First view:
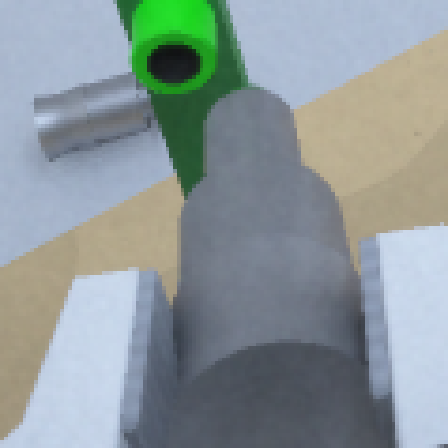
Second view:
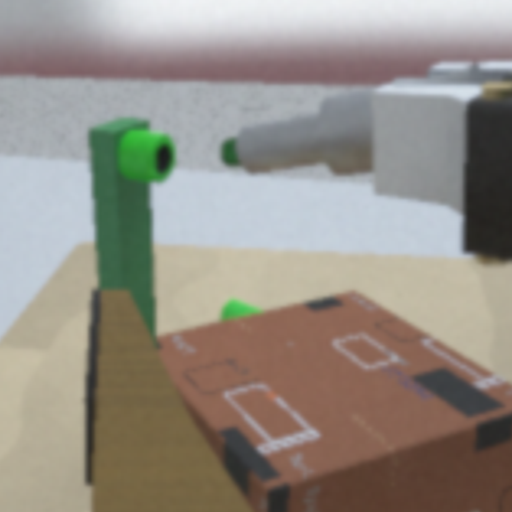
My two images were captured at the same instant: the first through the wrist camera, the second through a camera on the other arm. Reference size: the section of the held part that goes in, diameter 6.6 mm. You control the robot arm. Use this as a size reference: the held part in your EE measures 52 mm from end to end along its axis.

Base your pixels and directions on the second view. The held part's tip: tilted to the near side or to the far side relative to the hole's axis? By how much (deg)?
1.7 deg to the far side

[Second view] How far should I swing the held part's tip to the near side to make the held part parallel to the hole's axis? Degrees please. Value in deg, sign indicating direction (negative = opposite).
1.7

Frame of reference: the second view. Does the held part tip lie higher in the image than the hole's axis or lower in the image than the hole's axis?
Higher

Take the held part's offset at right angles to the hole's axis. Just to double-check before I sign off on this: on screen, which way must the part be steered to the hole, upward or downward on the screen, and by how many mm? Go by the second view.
Downward, 3 mm

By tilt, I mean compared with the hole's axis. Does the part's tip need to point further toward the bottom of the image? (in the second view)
No

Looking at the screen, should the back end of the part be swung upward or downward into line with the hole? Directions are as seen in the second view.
downward

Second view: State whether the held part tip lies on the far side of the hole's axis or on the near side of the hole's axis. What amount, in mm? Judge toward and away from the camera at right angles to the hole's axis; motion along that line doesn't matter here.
9 mm to the far side

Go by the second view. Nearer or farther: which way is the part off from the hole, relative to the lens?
Farther
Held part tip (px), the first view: x=247, y=105
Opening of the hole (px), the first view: x=173, y=63
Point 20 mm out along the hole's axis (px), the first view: x=174, y=182
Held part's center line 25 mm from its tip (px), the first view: x=260, y=228
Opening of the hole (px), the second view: x=163, y=158
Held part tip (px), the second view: x=226, y=154
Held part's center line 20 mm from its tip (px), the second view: x=312, y=140
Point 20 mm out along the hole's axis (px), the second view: x=244, y=170
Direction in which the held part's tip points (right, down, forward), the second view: [-0.78, 0.09, 0.62]
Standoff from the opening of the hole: 10 mm
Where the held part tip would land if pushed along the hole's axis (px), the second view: x=186, y=148
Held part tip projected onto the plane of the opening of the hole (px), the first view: x=243, y=48
